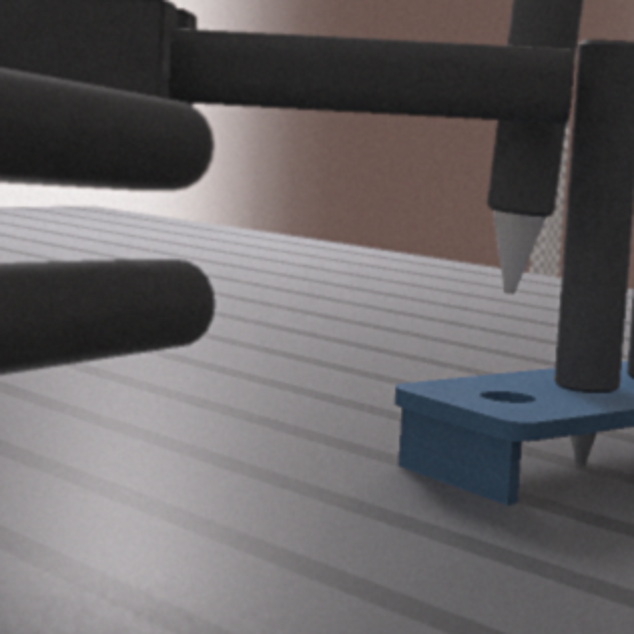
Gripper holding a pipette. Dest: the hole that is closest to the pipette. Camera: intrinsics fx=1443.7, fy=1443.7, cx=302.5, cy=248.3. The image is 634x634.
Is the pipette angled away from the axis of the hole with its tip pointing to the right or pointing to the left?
left
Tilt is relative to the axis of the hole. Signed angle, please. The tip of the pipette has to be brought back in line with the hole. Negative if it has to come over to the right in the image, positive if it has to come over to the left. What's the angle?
-3°
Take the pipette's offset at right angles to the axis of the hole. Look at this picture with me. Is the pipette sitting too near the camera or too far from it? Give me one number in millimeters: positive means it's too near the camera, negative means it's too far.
-3.7 mm
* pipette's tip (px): (509, 293)
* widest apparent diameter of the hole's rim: 57 px
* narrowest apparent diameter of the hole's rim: 11 px
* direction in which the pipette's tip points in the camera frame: [-0.11, 0.99, 0.12]
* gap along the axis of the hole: 22.0 mm
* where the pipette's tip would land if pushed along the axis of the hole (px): (502, 393)
